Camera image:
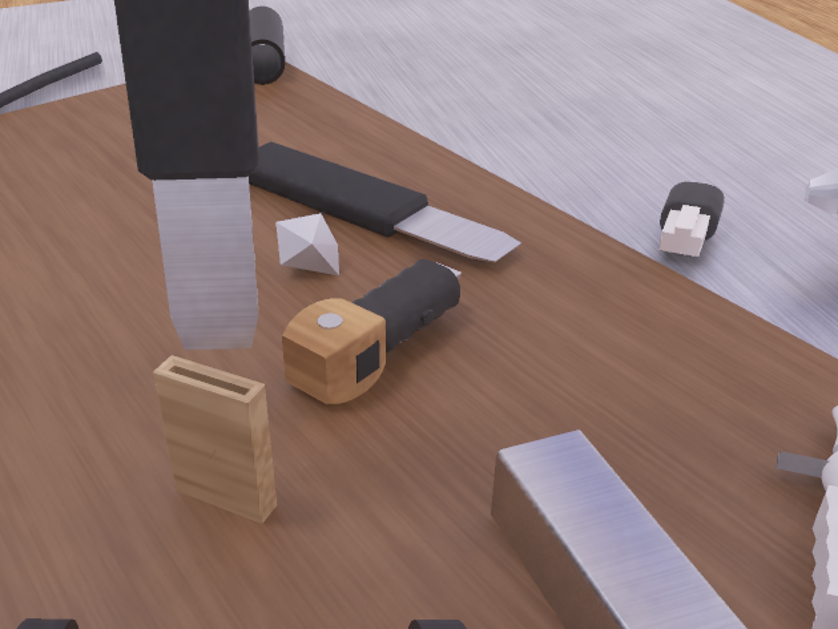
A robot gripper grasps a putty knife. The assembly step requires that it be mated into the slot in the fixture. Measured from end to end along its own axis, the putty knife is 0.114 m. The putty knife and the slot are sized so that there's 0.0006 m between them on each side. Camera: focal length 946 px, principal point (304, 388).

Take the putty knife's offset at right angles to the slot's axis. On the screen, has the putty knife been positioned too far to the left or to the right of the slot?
It has been positioned too far to the right.
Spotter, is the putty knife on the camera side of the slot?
No
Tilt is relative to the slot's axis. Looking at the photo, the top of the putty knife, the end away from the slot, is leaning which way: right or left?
right
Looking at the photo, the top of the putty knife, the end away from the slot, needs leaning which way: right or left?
left
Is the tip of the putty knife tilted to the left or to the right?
The tip is tilted to the left.
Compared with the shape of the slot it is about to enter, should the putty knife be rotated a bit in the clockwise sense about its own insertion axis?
Yes
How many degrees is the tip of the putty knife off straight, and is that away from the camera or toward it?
5.4°, toward the camera
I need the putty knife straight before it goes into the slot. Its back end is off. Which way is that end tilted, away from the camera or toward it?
Away from the camera.
